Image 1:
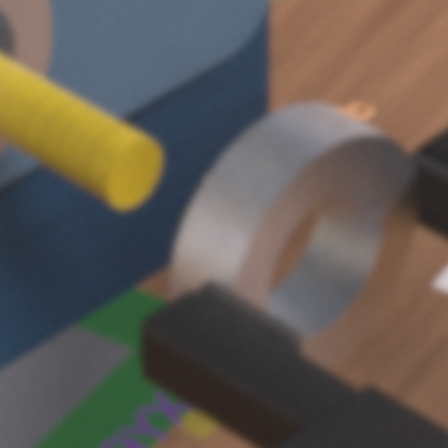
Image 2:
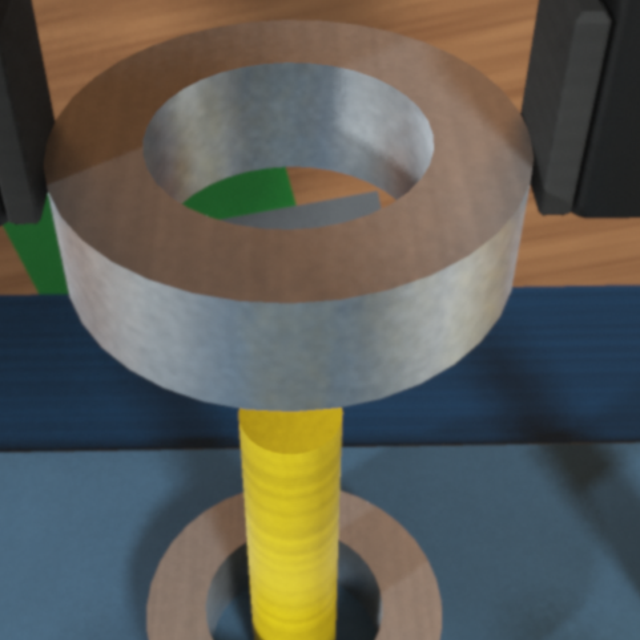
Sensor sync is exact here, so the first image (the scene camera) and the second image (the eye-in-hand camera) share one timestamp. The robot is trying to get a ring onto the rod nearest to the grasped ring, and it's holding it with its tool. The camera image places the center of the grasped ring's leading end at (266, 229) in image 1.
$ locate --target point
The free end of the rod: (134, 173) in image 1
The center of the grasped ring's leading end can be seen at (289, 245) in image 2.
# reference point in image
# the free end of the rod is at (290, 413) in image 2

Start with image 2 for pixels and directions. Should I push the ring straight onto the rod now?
Yes. It's lined up and straight, so slide it straight on.
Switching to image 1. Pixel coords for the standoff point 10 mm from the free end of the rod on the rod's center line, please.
(189, 205)
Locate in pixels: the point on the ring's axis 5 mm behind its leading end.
(296, 246)
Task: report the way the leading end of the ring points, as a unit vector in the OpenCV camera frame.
[-0.71, -0.46, 0.53]
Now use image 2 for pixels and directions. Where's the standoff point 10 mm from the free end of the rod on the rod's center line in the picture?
(289, 338)
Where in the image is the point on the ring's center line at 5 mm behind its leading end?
(288, 193)
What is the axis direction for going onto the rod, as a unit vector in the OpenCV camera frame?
[0.02, 0.74, 0.67]
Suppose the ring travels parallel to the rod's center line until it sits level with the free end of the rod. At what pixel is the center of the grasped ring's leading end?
(292, 439)
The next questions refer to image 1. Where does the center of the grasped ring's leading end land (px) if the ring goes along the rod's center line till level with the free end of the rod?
(133, 154)
